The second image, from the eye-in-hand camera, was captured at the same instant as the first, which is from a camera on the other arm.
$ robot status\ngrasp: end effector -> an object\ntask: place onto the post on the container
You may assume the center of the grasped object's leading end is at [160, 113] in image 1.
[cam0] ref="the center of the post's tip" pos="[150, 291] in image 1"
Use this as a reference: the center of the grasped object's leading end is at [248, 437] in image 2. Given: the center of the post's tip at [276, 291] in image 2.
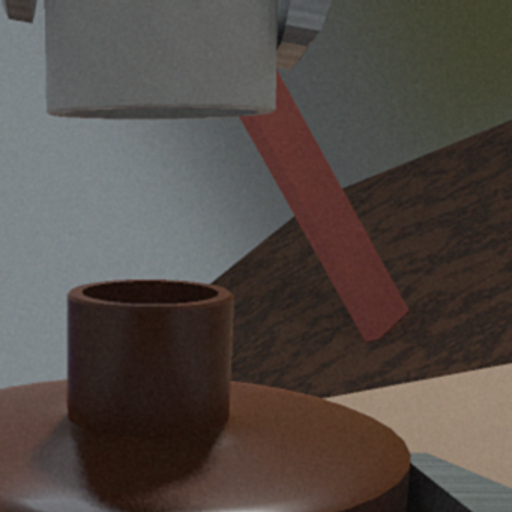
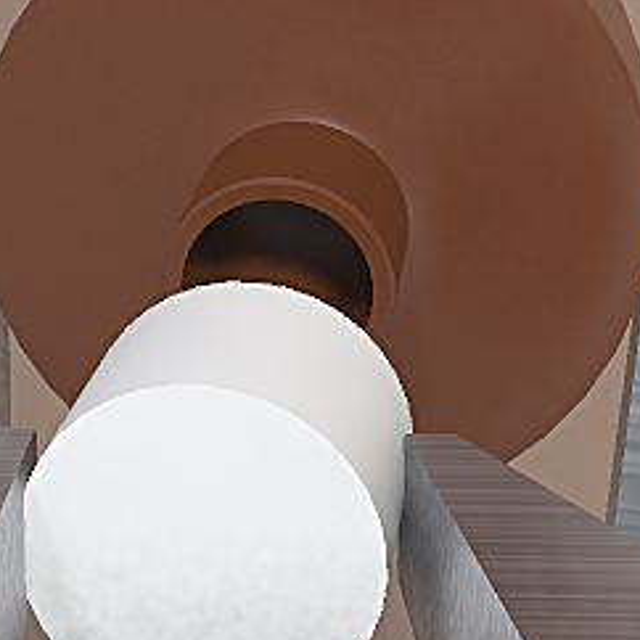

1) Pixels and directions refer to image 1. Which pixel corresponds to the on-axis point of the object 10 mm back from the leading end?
[160, 27]
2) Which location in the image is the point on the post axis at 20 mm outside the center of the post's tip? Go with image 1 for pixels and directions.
[152, 135]
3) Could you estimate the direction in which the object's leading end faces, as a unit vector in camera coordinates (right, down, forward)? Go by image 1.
[0.01, 0.97, 0.23]
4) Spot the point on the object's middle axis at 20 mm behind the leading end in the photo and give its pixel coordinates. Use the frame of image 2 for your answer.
[207, 537]
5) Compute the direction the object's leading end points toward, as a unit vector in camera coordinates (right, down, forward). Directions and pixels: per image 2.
[0.21, -0.40, 0.89]
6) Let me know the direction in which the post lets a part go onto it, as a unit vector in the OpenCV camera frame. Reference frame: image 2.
[0.20, -0.46, 0.86]
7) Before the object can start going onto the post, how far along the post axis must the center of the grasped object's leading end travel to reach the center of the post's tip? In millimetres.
22.7 mm
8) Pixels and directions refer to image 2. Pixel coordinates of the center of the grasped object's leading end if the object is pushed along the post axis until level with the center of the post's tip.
[283, 330]
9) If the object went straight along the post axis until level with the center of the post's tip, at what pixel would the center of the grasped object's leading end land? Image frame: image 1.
[156, 297]
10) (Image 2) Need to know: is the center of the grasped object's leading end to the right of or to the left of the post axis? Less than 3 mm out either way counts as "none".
none
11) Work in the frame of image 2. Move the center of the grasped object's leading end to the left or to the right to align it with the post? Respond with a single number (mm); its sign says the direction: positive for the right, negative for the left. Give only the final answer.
-1.8
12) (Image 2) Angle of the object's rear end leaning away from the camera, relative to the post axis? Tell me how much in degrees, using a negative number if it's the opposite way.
-4
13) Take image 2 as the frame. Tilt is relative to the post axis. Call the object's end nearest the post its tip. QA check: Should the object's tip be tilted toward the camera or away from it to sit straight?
The tip should be tilted 4° toward the camera.
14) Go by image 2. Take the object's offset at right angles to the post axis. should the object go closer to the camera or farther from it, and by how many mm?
closer to the camera, 3.6 mm
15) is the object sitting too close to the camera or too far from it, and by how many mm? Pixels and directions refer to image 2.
too far from the camera, 3.6 mm
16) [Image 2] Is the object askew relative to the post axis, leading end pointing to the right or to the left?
right
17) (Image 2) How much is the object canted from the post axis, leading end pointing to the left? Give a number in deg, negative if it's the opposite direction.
-2
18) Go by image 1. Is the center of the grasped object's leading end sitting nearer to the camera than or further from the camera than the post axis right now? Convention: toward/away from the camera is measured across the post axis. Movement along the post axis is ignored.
nearer
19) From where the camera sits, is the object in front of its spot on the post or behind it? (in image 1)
in front
